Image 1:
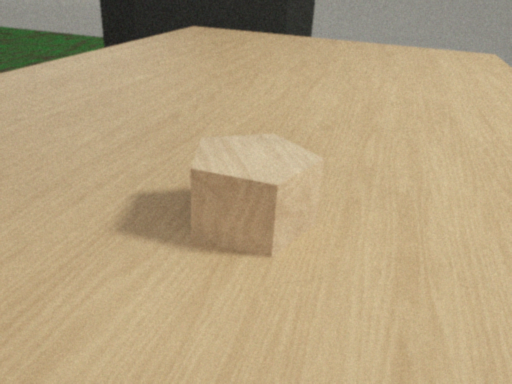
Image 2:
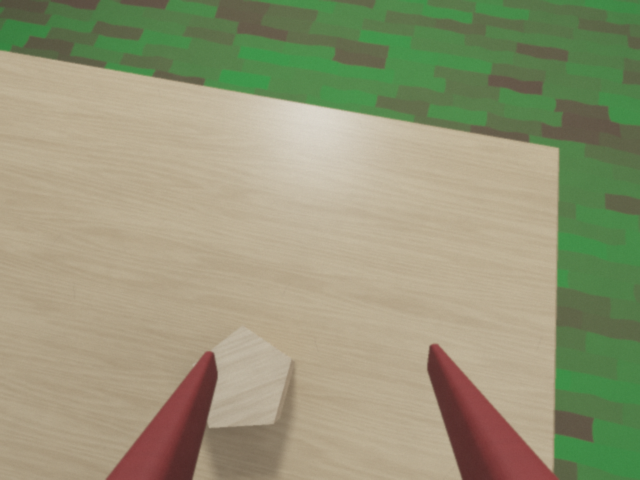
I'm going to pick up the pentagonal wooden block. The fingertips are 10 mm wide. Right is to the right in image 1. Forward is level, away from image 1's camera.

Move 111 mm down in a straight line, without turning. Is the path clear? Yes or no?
Yes
